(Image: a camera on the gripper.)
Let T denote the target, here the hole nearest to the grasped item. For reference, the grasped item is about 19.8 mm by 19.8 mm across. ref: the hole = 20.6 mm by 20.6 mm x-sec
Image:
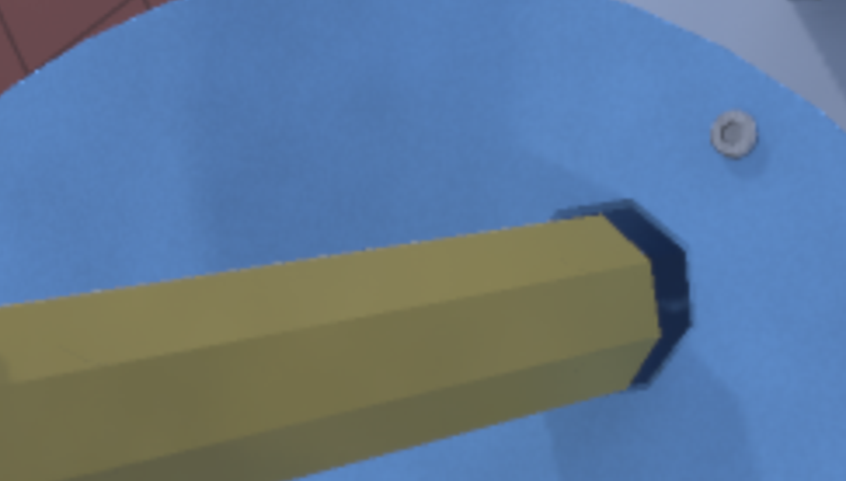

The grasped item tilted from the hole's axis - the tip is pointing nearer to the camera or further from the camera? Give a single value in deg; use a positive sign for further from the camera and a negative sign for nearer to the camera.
-14
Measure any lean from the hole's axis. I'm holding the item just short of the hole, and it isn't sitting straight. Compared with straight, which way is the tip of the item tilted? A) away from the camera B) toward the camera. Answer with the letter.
B
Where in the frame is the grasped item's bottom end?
(586, 305)
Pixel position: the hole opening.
(602, 298)
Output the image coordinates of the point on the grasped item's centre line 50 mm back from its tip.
(249, 376)
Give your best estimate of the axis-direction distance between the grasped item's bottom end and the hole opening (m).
0.004 m
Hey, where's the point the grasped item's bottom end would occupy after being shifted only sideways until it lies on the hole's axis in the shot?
(588, 294)
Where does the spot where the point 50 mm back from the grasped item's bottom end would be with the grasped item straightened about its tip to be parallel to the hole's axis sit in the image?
(385, 240)
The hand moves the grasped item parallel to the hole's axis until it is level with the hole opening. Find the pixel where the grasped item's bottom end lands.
(599, 309)
